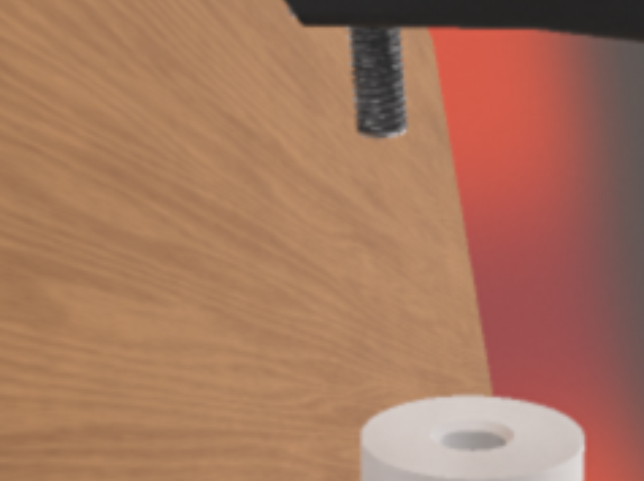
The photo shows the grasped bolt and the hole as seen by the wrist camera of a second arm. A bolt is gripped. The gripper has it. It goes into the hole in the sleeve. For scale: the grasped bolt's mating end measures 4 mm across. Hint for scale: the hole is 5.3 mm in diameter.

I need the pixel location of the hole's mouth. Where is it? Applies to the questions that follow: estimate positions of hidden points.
(472, 434)
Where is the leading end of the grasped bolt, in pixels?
(382, 130)
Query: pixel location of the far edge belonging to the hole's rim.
(471, 422)
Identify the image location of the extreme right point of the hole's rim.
(505, 434)
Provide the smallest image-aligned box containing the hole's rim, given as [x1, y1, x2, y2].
[439, 422, 505, 447]
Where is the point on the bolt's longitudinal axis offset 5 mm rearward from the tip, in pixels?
(376, 63)
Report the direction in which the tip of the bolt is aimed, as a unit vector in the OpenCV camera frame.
[0.05, 0.87, 0.49]
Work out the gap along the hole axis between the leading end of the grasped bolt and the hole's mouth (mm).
23.5
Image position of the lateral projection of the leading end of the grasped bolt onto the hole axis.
(476, 135)
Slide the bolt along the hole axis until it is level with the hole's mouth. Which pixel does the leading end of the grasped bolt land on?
(385, 425)
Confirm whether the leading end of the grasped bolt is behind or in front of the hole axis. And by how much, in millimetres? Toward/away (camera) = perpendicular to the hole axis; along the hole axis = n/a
1.9 mm behind
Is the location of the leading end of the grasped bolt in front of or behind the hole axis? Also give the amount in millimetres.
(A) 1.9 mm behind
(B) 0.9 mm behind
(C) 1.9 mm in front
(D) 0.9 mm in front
A
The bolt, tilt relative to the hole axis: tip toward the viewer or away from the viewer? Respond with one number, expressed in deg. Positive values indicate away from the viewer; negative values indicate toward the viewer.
8
